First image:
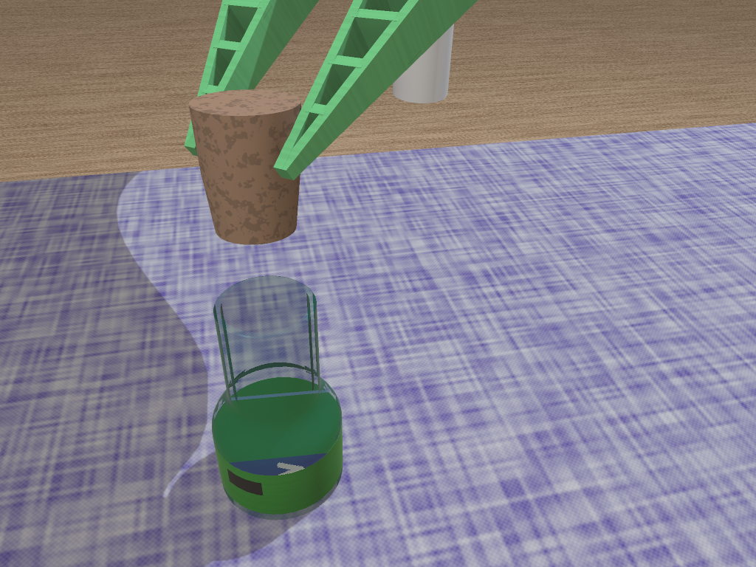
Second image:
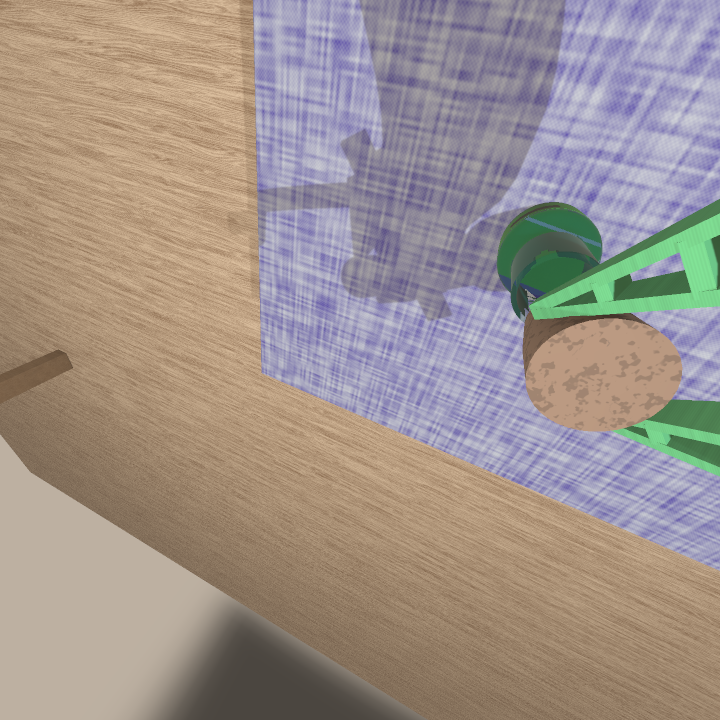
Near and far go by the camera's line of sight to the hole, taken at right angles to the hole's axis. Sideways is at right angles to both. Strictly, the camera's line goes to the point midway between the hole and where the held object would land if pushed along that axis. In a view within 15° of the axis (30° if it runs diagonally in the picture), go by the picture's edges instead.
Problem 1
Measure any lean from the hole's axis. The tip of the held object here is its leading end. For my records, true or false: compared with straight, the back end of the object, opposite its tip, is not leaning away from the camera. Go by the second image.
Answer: True
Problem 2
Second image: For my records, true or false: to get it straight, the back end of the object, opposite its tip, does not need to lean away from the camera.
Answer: False
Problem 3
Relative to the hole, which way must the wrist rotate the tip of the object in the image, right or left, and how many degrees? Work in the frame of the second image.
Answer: Right, 5 degrees
